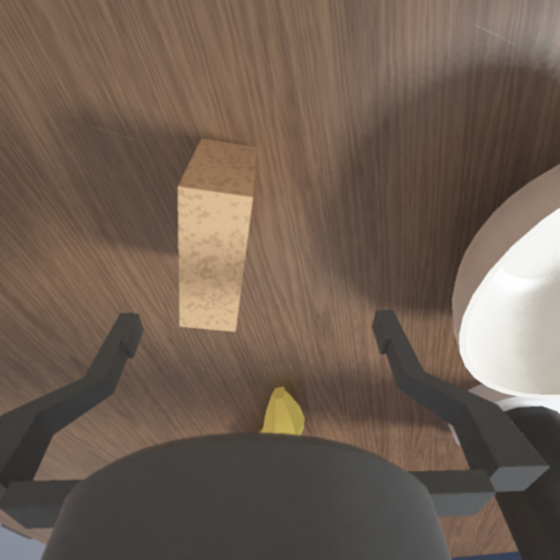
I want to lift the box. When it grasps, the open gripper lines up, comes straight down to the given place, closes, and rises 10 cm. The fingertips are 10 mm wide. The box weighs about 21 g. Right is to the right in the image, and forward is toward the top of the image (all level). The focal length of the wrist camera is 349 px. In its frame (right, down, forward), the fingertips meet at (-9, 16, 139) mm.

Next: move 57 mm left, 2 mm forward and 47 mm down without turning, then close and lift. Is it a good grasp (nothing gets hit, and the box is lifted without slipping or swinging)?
No

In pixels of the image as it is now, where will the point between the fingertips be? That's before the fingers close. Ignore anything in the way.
(145, 252)
